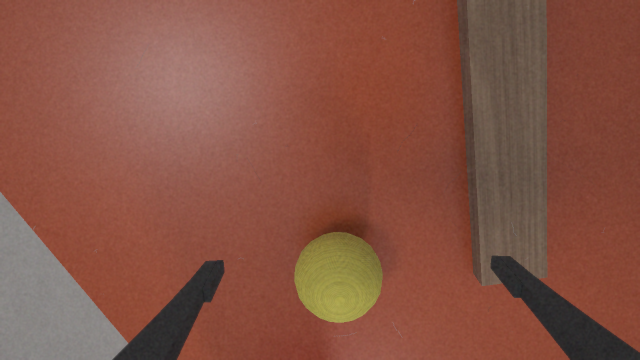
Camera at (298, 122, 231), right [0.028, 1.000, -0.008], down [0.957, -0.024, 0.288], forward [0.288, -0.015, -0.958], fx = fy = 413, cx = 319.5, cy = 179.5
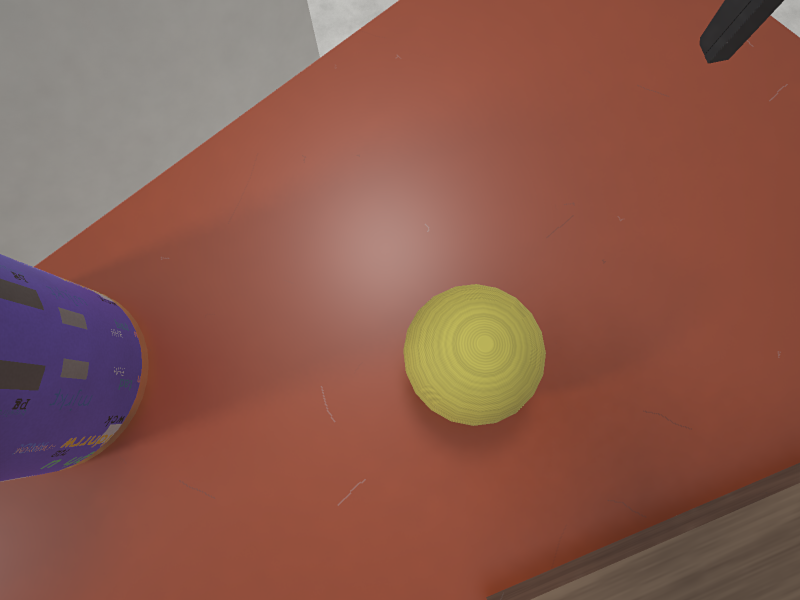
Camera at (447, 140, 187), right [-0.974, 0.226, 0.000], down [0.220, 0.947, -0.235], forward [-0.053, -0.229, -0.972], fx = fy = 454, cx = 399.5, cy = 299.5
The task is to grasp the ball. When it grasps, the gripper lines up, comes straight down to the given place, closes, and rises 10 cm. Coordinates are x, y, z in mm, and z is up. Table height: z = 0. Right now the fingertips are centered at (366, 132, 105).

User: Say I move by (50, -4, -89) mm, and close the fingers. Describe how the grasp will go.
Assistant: It's held firmly, and lifts cleanly.

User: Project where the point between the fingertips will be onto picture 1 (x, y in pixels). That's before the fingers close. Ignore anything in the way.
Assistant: (338, 267)

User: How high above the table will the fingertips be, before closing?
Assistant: 17 mm
